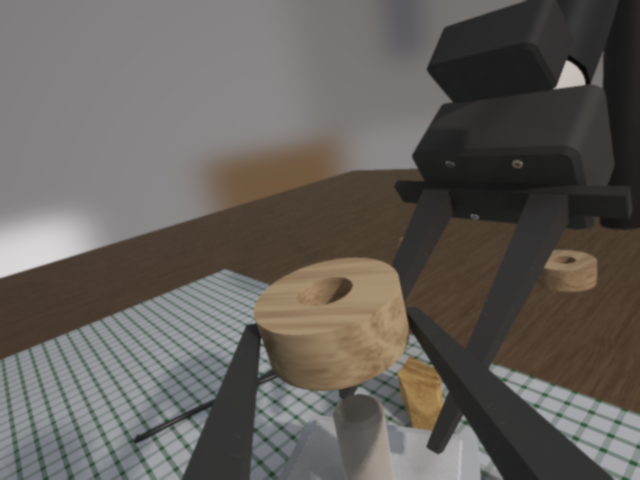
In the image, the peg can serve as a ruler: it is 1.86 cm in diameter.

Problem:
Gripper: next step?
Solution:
Tilt the held ring's back end 5° to the right and 3° further from the camera, pivoting on its leading end. Shift the held ring 2.5 mm to the right and 4.5 mm nearer to the camera. Then push it straight on.
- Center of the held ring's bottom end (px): [338, 340]
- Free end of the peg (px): [357, 407]
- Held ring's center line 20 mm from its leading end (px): [325, 291]
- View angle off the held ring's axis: 56°
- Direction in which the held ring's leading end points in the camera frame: [0.25, 0.91, 0.32]
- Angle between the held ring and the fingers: 86°
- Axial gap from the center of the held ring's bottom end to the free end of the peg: 25.5 mm
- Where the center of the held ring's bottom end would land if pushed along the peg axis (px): [349, 400]
